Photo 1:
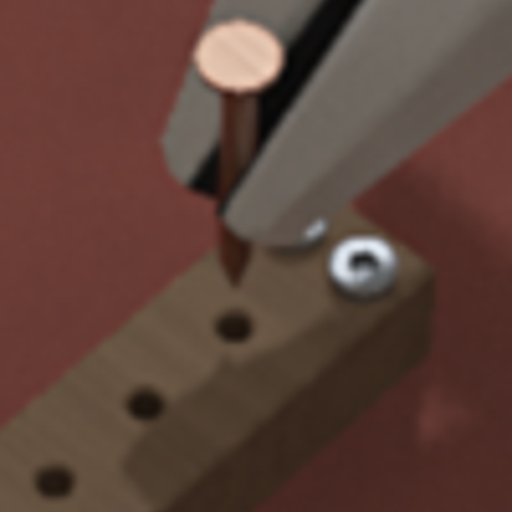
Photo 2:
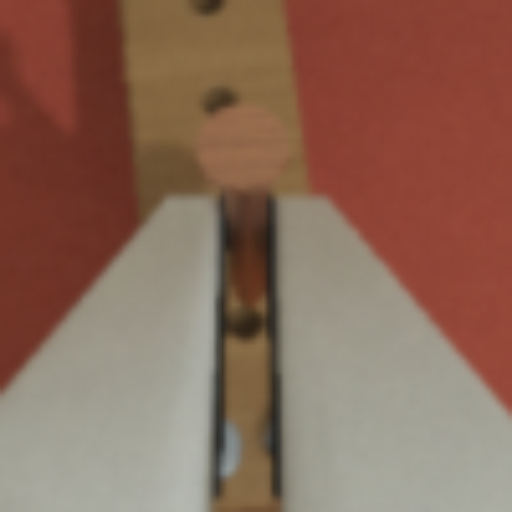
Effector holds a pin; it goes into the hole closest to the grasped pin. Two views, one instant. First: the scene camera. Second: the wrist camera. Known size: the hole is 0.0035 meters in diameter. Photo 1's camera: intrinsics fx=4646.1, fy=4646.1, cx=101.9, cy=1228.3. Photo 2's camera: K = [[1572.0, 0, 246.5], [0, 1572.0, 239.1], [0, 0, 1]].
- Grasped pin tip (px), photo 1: (234, 288)
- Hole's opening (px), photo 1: (234, 326)
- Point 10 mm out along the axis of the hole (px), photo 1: (235, 256)
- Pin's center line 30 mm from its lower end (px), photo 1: (238, 71)
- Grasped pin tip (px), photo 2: (250, 307)
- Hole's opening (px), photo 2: (244, 321)
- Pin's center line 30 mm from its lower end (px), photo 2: (243, 158)
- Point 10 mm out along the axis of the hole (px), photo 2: (244, 282)
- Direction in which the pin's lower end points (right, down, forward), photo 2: [0.02, 0.41, 0.91]
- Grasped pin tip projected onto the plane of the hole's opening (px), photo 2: (250, 324)
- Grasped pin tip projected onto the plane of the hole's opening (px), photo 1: (234, 320)

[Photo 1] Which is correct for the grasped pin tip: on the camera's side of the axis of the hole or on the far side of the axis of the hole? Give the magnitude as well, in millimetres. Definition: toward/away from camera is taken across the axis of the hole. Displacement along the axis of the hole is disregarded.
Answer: Far side, 0.7 mm

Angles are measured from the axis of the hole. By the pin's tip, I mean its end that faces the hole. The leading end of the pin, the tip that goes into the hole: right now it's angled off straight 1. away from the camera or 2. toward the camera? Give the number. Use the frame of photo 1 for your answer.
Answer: 1
